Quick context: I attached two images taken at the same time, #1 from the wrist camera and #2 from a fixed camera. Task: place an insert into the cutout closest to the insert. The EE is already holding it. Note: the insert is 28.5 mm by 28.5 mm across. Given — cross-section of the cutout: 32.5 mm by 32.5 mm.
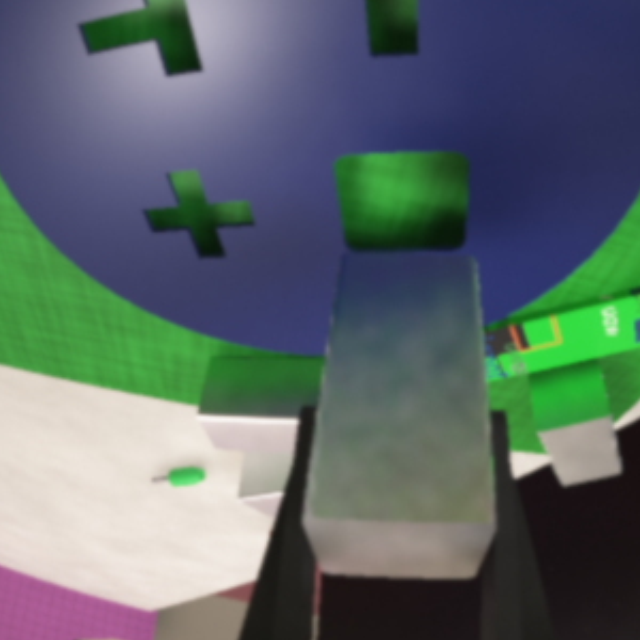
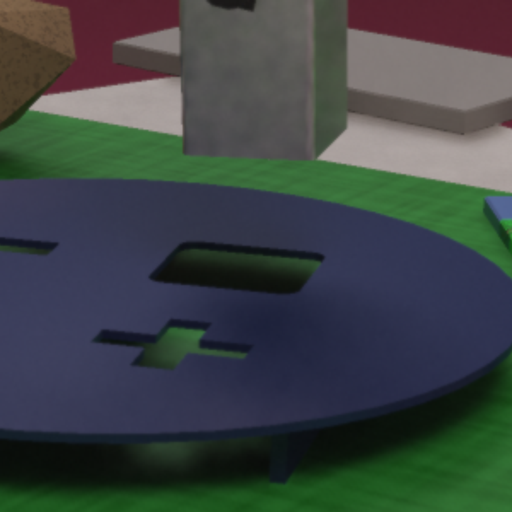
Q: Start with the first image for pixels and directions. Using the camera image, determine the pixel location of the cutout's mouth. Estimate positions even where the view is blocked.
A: (403, 206)
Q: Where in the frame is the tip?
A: (407, 301)
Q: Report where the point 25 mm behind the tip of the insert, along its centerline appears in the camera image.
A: (404, 394)
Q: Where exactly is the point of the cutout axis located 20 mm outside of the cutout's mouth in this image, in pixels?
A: (402, 262)
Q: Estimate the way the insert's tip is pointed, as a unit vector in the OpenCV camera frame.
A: [0.05, -0.74, 0.68]
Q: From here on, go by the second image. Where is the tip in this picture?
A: (266, 140)
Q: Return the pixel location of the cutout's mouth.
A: (237, 266)
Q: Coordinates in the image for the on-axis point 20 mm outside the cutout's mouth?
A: (241, 175)
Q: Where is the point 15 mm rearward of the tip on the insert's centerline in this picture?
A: (265, 70)
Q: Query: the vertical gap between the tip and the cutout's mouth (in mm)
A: 27.8
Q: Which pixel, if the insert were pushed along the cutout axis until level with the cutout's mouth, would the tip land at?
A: (260, 268)
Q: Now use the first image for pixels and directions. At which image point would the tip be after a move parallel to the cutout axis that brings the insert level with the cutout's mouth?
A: (406, 220)
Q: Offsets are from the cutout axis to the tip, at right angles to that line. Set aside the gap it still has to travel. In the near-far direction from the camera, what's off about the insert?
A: It's too far from the camera.
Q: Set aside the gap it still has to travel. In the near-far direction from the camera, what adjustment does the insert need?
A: Move it nearer the camera.
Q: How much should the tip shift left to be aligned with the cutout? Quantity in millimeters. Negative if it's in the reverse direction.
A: 0.9
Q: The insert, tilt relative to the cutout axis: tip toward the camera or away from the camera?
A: Away
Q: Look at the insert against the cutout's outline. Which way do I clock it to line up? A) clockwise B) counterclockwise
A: B
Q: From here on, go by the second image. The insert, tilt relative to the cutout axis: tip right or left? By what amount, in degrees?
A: 3° right
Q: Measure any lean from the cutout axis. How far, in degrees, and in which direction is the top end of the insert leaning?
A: 3° to the left
